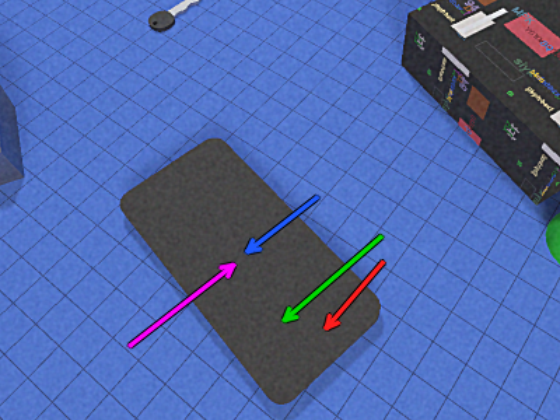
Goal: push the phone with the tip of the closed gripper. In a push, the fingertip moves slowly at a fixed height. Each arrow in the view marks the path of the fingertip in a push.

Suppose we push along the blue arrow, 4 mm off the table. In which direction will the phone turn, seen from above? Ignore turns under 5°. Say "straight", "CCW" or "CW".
straight

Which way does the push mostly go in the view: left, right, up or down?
left

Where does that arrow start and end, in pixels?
From [317, 197] to [247, 251]
